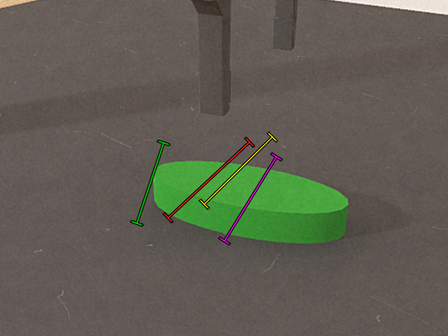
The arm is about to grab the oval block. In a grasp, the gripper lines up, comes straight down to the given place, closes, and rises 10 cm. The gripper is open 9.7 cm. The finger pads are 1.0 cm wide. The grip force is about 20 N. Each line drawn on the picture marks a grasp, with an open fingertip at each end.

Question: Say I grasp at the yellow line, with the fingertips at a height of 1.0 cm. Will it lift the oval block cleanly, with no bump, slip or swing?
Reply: No
